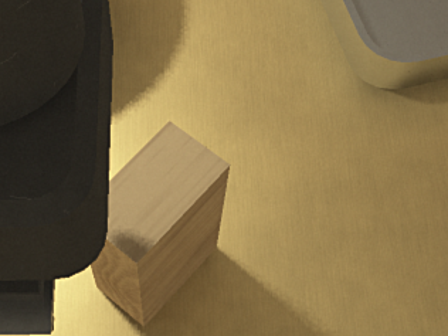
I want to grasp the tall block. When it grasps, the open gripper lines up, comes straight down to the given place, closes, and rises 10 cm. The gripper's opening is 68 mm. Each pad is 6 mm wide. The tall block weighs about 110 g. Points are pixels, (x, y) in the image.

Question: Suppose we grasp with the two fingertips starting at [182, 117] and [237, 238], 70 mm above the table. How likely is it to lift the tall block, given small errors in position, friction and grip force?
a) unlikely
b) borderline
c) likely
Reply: a
